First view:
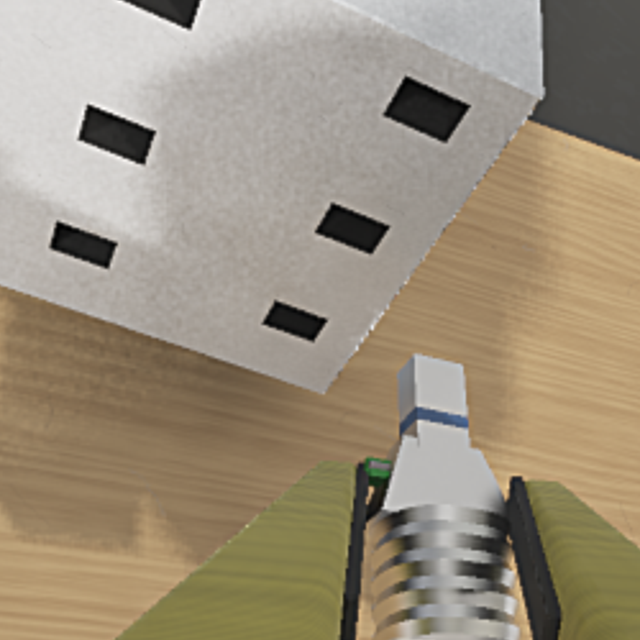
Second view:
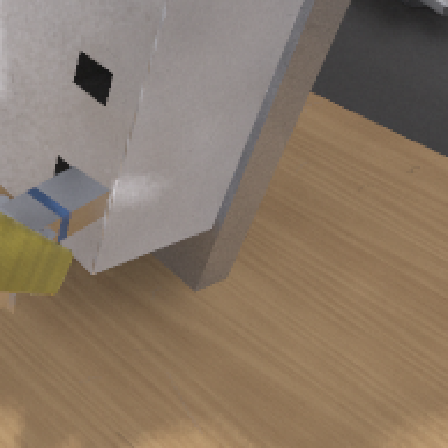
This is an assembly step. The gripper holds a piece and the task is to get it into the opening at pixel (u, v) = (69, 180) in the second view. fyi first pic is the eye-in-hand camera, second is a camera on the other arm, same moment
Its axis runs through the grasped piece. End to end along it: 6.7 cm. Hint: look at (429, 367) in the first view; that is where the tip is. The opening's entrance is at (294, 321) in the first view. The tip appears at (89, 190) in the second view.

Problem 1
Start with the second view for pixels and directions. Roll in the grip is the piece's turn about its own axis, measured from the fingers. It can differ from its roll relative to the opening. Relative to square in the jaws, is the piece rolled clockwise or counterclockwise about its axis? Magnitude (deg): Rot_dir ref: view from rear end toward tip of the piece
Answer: clockwise, 21 deg

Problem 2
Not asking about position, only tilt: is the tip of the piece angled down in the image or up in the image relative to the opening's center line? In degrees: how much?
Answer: up, 8 deg

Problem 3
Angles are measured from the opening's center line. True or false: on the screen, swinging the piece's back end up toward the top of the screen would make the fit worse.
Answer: False

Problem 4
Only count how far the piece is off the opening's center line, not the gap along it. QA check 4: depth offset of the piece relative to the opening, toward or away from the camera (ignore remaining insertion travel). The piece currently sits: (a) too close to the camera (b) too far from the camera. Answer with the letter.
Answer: a

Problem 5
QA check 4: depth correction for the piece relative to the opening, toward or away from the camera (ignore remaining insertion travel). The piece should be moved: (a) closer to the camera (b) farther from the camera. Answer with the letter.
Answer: b
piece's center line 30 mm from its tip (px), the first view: (442, 569)
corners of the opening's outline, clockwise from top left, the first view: (275, 299), (328, 319), (313, 342), (261, 324)
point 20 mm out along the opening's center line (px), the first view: (275, 427)
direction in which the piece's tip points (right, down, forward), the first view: [-0.03, -0.86, 0.52]
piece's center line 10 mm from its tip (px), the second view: (43, 216)
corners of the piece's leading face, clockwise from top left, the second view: (74, 165), (111, 189), (105, 215), (69, 190)
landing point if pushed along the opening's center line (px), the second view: (148, 169)
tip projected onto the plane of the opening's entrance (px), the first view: (433, 305)

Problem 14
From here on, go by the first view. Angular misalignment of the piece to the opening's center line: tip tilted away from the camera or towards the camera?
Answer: towards

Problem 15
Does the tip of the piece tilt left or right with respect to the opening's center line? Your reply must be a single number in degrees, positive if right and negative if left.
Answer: -7

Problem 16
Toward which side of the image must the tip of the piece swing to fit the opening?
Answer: Right

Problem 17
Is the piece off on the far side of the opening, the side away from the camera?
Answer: No

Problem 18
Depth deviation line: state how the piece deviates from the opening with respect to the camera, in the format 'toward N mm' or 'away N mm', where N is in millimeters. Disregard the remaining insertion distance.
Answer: toward 8 mm
